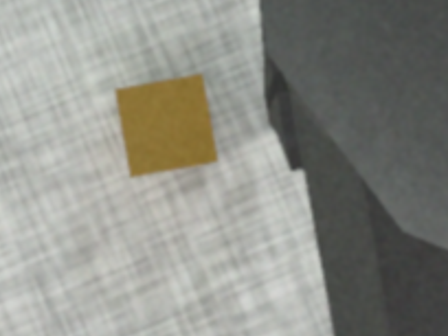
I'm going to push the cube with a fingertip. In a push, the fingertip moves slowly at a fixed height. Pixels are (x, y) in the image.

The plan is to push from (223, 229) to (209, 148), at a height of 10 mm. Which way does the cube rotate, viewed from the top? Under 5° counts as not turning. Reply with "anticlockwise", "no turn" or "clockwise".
anticlockwise
